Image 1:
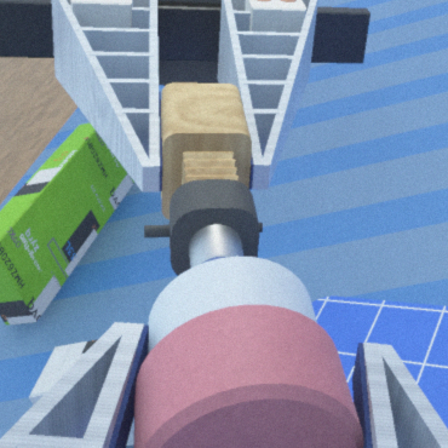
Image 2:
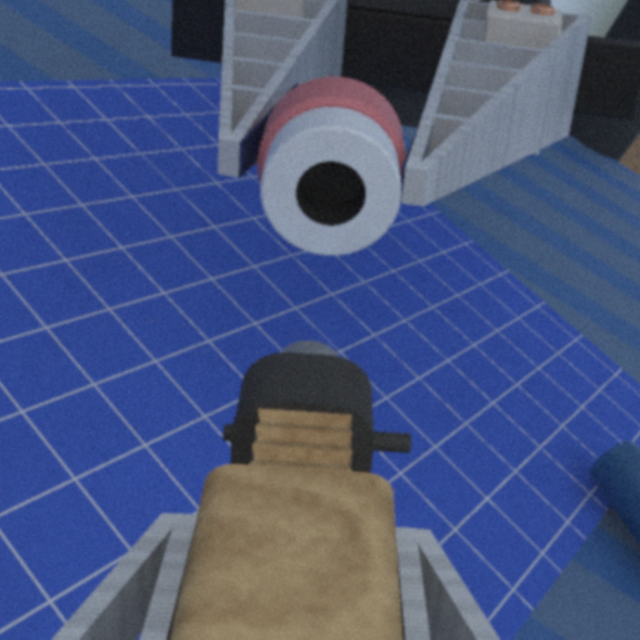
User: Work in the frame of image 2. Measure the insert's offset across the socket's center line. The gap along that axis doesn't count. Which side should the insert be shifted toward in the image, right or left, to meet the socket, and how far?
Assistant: Right, 1.6 mm

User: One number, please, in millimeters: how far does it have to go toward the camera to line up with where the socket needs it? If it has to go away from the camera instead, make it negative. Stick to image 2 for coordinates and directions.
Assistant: +15.1 mm

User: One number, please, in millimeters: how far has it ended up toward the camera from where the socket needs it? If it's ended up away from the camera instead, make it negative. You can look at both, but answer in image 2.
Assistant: -15.1 mm

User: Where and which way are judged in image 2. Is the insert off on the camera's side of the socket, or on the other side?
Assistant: the other side
